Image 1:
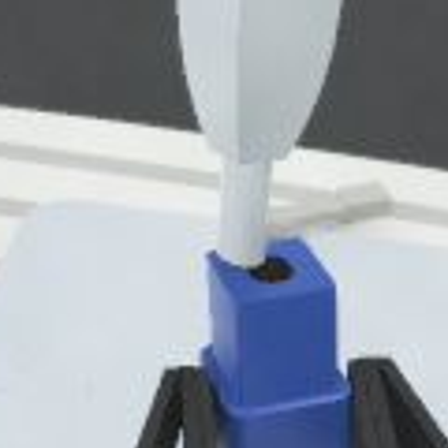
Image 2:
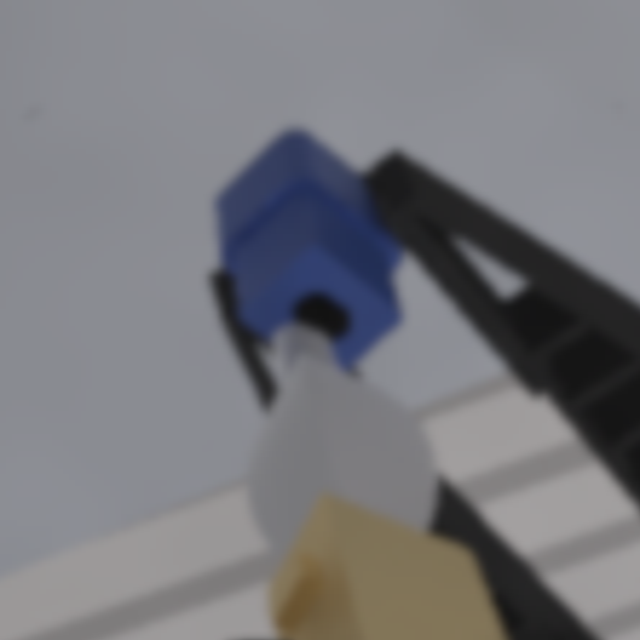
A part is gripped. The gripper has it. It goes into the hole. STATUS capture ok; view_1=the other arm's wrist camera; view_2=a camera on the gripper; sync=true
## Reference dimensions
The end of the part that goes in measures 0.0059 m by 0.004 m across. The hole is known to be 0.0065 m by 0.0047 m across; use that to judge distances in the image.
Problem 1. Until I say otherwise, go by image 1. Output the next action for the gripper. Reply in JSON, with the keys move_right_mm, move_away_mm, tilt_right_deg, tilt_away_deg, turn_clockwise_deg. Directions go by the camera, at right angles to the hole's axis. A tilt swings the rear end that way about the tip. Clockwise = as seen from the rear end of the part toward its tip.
{"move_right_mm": 3.0, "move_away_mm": 0.7, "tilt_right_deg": -7, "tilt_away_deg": -7, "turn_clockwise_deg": 16}
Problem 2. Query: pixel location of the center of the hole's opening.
(269,268)
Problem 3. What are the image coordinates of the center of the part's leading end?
(240,257)
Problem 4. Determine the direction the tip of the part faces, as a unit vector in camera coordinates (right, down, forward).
[-0.05, 0.92, 0.40]
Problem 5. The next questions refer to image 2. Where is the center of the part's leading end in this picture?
(301,345)
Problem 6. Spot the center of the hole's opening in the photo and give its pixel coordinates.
(322,317)
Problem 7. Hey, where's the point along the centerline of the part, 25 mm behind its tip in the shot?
(334,454)
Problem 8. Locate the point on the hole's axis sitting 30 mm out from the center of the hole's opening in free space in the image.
(352,494)
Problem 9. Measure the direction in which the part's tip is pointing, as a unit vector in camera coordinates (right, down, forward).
[-0.08, -0.50, 0.86]
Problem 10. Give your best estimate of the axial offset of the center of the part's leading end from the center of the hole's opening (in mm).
1.8 mm
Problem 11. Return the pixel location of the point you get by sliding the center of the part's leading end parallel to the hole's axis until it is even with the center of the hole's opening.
(299,336)
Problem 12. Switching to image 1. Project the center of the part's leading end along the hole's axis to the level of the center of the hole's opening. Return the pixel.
(241,273)
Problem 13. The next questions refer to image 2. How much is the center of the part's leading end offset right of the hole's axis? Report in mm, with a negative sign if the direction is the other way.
-2.5
